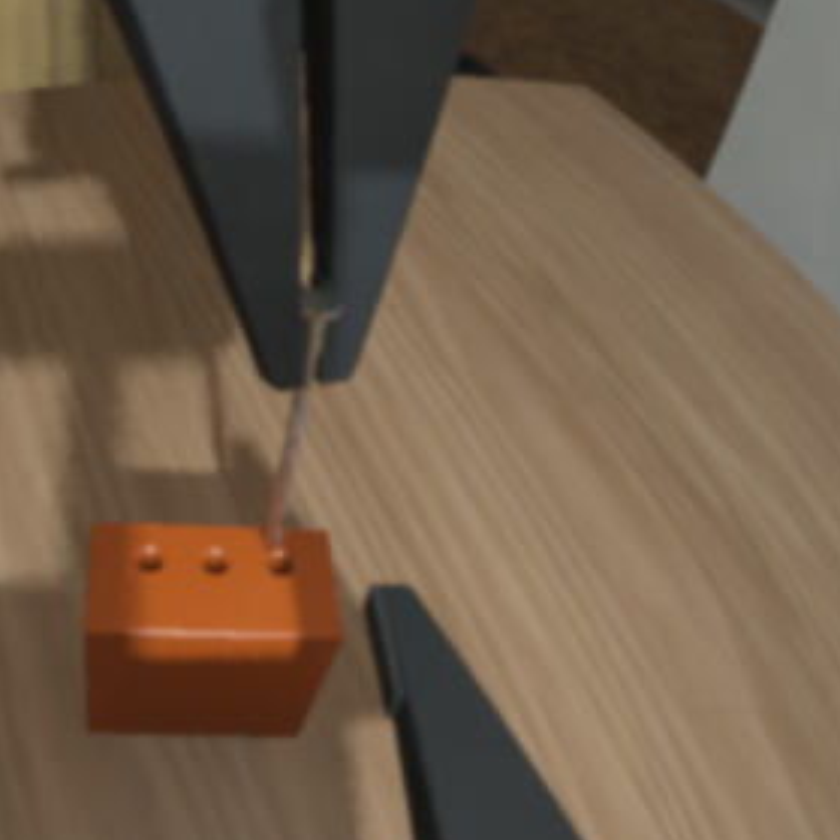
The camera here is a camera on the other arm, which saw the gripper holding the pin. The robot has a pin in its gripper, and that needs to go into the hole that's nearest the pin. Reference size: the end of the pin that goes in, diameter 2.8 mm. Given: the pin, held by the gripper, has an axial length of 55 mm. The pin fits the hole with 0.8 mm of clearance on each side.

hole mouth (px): [279, 564]
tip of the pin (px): [268, 554]
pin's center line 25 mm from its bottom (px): [289, 454]
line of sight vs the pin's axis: 40 degrees
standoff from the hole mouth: 2 mm
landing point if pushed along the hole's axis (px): [267, 559]
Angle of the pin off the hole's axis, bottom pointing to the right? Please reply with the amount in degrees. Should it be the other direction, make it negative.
2
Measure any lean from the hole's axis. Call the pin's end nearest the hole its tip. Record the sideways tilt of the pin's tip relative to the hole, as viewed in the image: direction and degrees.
Right, 2°
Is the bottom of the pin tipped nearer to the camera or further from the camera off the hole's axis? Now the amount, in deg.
3 degrees nearer
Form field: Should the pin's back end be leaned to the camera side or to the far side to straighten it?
The back end should be leaned 3° to the camera side.
